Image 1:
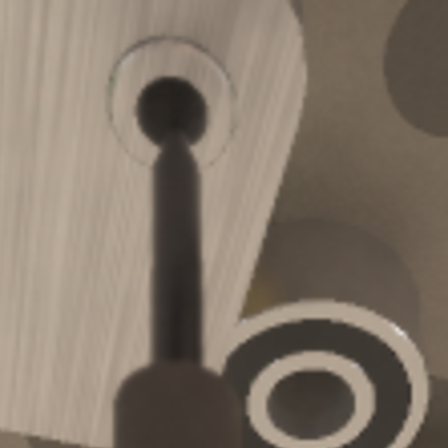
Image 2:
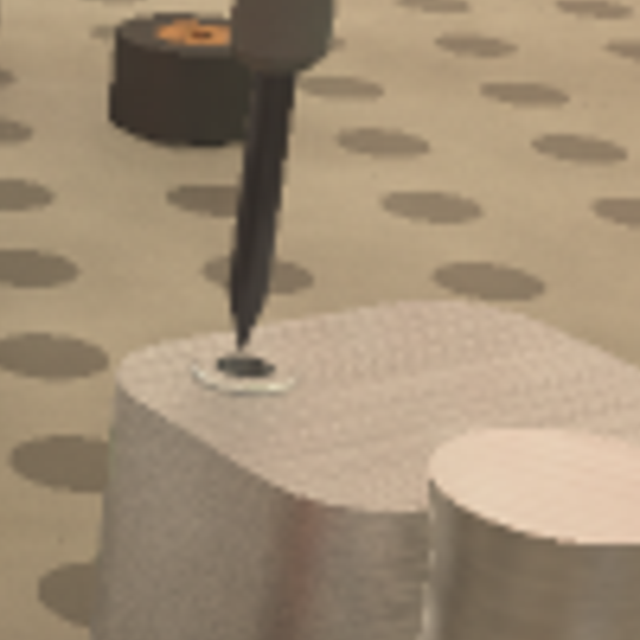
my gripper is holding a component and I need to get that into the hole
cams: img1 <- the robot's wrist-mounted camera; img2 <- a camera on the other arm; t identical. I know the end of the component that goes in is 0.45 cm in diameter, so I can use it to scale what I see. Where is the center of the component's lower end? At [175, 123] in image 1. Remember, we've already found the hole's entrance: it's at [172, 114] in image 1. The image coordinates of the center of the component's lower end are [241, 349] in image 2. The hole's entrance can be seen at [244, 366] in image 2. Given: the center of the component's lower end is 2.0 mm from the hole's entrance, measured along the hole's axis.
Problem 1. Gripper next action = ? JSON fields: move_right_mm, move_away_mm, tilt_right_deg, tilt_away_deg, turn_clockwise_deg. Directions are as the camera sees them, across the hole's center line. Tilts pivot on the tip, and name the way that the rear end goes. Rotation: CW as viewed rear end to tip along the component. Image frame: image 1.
{"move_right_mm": -0.3, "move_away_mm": 0.6, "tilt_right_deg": 0, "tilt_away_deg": 0, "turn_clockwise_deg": 0}

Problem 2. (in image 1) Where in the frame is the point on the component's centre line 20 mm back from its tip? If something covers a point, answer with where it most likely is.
[176, 287]

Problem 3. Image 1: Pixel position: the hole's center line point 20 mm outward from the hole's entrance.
[172, 275]

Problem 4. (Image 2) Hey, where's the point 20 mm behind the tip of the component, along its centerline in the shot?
[262, 175]

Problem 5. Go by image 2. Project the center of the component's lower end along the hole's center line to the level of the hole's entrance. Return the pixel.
[238, 367]

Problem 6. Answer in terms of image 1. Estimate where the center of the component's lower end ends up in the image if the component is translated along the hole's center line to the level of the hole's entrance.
[175, 108]
